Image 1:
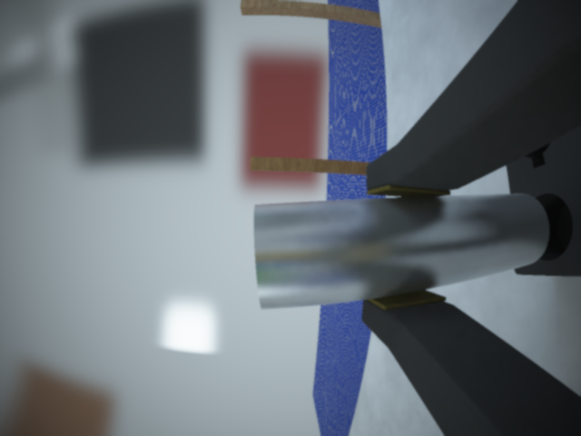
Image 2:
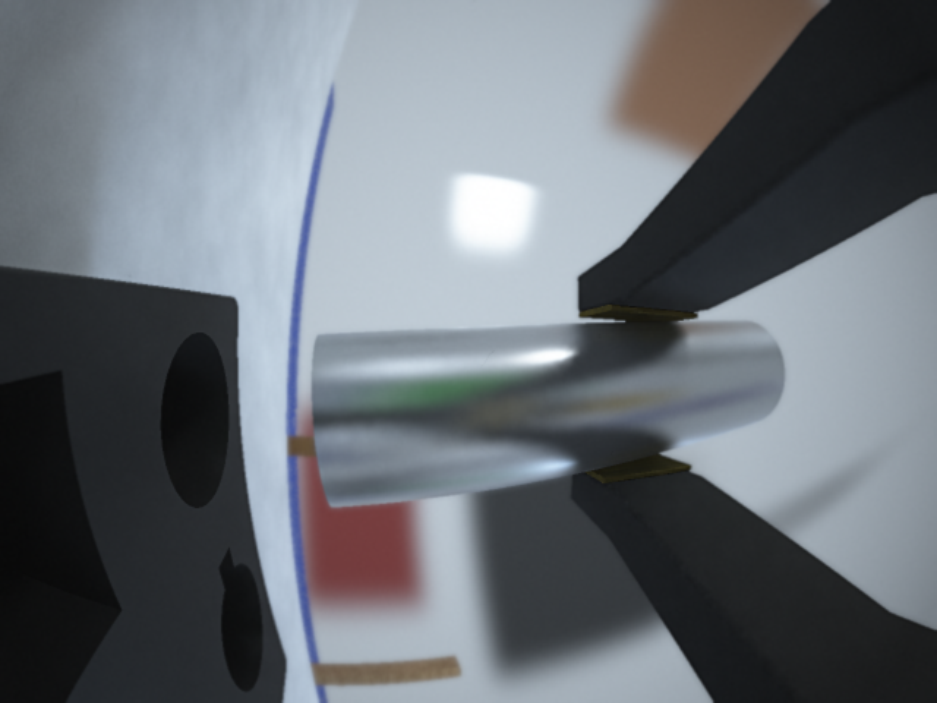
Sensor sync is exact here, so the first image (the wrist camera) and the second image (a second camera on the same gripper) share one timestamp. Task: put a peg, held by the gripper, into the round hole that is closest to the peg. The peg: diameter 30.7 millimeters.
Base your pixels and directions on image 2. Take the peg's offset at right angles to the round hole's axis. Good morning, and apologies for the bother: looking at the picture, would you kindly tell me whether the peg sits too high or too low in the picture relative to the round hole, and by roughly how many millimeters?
Too high, by 1 mm

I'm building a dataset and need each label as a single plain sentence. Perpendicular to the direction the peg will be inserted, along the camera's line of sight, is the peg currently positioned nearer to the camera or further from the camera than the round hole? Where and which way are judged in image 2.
It is positioned nearer to the camera.

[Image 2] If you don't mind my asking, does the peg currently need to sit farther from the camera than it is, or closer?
farther

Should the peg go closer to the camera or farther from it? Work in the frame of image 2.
Farther

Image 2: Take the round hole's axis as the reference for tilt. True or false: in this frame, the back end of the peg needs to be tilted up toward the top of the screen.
False
